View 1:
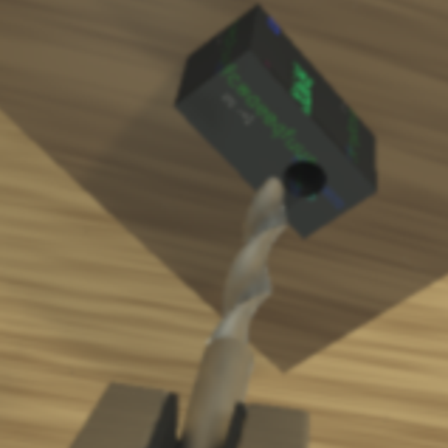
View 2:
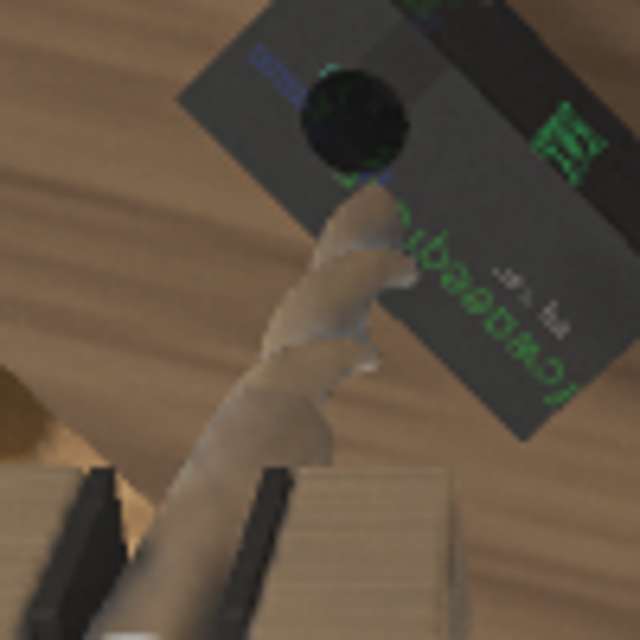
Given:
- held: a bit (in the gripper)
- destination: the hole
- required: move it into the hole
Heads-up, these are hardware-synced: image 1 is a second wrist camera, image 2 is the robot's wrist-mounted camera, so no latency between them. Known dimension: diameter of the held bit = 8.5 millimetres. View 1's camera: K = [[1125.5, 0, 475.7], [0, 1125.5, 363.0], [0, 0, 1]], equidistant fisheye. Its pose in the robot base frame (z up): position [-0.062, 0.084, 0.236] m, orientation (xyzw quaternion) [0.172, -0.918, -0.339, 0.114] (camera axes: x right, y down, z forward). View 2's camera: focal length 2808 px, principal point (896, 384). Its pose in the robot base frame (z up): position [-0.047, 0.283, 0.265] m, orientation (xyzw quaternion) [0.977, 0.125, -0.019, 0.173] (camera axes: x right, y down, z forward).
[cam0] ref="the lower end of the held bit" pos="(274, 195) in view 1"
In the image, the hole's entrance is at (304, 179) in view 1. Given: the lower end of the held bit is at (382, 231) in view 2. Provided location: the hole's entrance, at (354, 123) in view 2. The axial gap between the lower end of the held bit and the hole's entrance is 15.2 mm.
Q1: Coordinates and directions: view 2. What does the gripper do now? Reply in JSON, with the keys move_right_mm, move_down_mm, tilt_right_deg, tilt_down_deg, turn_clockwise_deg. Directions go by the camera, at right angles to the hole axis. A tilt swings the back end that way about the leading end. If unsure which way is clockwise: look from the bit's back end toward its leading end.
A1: {"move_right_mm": -6.0, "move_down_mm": -5.3, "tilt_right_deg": -6, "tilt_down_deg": 0, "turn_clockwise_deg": 0}
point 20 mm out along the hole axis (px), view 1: (301, 232)
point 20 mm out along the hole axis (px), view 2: (290, 184)
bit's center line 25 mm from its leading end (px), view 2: (332, 328)
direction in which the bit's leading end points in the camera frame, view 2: [-0.02, -0.34, 0.94]
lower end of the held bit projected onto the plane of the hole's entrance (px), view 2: (425, 182)
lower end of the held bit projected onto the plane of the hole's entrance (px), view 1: (278, 156)
